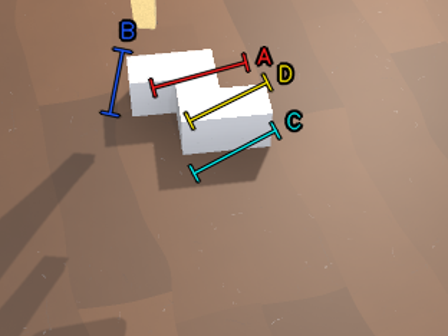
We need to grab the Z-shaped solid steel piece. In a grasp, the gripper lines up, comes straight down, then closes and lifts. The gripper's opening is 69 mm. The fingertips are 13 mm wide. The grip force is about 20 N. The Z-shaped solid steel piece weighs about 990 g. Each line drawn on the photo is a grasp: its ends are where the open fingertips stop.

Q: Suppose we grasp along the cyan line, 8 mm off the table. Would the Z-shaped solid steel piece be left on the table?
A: Yes.
